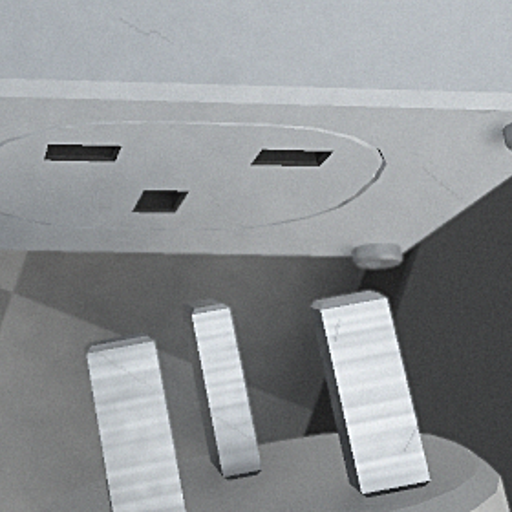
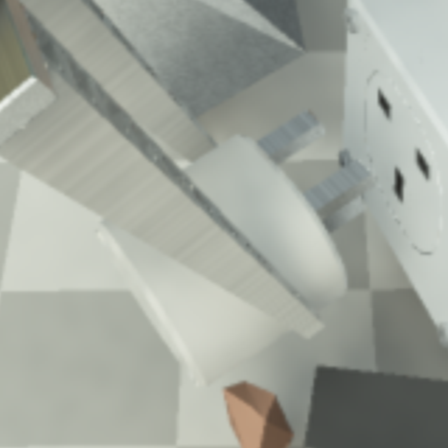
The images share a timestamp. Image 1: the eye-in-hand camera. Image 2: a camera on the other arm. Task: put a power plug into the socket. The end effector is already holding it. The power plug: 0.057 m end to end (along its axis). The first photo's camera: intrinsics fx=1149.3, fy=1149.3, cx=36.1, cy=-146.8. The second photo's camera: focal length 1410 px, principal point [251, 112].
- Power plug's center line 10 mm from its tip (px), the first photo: [236, 416]
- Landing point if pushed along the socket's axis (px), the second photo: [406, 158]
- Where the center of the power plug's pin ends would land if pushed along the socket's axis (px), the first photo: [204, 171]
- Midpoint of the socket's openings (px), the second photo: [400, 162]
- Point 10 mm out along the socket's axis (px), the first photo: [177, 276]
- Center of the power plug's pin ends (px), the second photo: [351, 172]
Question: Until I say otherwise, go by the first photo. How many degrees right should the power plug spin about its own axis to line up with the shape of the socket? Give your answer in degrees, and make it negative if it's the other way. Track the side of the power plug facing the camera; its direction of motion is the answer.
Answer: 5
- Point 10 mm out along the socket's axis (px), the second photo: [362, 173]
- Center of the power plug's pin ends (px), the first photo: [215, 309]
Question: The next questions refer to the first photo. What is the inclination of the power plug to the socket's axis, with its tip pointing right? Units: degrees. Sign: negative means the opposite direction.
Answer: -7
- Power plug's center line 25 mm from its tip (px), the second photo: [263, 230]
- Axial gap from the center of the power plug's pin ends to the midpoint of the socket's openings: 14.1 mm
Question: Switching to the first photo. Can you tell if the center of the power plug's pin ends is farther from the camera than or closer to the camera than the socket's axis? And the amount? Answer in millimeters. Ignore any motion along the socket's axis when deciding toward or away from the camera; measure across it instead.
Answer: 3.5 mm closer
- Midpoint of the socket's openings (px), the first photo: [171, 182]
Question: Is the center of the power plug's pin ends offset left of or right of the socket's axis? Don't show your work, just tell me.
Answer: Right
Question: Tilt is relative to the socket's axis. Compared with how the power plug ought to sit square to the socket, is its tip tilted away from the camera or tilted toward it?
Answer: Toward it
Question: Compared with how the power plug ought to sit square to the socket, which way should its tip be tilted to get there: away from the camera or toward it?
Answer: Away from the camera
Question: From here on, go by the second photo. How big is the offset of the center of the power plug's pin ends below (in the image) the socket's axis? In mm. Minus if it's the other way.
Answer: -0.7
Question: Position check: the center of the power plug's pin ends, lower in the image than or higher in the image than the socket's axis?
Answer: Higher
